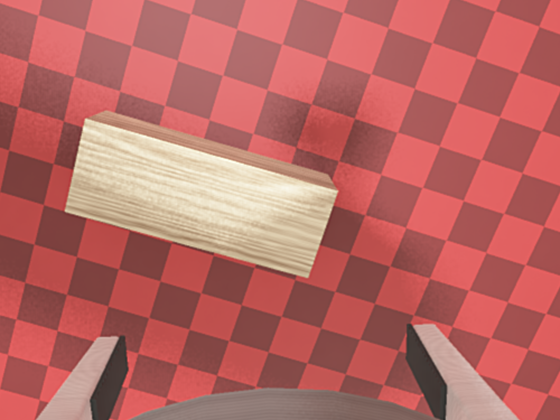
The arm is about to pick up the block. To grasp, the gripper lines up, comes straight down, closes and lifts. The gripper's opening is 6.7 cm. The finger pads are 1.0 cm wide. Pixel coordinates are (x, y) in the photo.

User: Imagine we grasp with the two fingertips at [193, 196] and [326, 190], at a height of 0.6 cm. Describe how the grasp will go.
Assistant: A finger hits the block on the way in.
